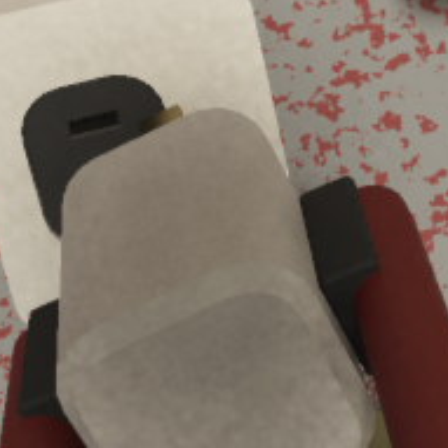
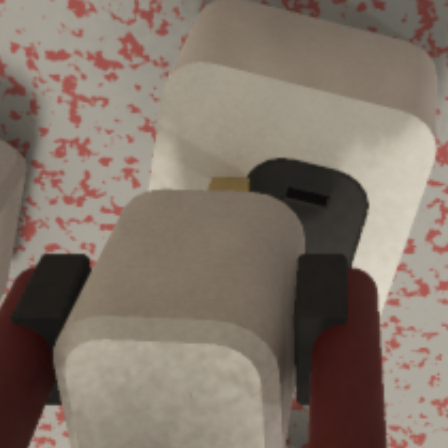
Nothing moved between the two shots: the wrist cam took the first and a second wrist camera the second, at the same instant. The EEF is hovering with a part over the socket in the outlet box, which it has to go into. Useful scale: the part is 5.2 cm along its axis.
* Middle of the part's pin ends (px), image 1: [179, 150]
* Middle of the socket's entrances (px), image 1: [104, 163]
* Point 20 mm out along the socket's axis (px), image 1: [103, 236]
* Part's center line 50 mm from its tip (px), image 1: [219, 404]
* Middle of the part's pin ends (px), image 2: [234, 213]
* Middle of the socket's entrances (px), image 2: [298, 227]
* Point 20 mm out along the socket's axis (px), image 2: [283, 302]
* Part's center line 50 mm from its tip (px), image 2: [171, 411]
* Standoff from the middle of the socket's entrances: 0.7 mm
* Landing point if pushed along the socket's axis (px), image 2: [234, 210]
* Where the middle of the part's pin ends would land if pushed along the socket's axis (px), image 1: [179, 147]
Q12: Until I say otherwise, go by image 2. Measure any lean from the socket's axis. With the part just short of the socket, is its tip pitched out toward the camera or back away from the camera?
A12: Back away from the camera
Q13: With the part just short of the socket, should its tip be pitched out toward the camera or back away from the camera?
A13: Out toward the camera
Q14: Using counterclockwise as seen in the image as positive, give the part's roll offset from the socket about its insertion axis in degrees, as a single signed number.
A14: 14
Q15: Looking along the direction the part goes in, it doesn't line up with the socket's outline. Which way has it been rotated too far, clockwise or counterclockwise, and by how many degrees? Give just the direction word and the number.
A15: counterclockwise 14
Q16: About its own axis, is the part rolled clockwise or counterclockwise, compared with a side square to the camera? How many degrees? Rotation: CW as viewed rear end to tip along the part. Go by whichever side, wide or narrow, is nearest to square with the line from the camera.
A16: Counterclockwise, 18°
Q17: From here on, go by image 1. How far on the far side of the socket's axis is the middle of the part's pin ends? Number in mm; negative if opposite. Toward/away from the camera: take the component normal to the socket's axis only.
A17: -1.6
